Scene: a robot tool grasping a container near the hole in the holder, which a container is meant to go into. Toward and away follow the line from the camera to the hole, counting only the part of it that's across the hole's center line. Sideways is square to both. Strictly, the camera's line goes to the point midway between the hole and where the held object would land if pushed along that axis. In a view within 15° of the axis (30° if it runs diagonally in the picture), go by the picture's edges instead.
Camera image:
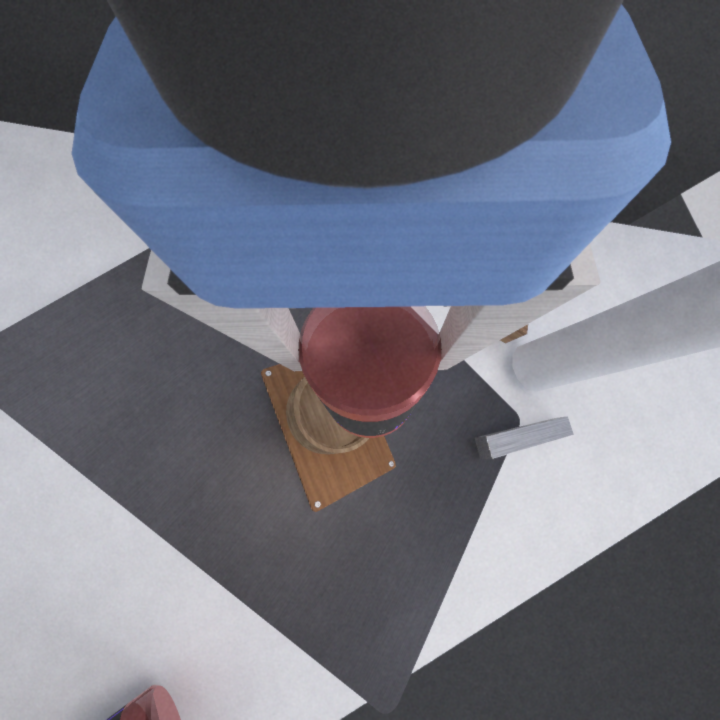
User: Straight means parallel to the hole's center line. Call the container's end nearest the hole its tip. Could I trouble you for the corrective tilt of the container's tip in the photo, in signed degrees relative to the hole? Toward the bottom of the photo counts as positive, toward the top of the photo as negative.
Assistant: -12°
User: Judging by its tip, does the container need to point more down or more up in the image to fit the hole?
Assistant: up
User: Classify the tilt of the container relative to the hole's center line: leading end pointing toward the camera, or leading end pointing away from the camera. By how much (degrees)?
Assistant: 22 deg away
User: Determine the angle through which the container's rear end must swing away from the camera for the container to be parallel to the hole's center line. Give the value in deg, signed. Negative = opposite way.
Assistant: 22
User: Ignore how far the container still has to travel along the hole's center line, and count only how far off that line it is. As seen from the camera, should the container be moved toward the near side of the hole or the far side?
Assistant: near
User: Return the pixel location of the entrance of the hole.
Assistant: [338, 406]
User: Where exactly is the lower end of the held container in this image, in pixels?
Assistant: [370, 393]
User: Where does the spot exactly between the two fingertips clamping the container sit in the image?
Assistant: [369, 360]
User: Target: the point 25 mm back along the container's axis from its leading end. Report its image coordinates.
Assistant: [370, 384]
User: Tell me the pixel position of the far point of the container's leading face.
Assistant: [404, 372]
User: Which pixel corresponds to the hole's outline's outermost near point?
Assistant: [303, 423]
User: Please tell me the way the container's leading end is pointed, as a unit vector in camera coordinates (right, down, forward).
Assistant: [0.02, 0.33, 0.94]
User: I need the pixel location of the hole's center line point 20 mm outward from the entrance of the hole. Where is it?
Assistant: [347, 402]
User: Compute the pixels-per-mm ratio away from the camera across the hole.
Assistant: 1.1
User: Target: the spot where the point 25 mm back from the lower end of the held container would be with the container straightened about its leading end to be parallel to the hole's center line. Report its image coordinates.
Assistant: [386, 385]
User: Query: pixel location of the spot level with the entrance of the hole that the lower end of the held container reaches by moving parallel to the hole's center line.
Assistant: [344, 405]
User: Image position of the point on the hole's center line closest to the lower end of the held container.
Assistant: [363, 393]
